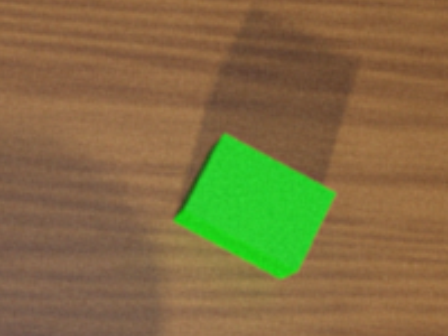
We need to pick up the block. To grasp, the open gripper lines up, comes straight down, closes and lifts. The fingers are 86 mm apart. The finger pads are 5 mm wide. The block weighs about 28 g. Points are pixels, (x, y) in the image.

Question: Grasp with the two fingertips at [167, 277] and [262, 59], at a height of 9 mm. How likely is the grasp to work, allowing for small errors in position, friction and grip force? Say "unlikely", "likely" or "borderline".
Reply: borderline
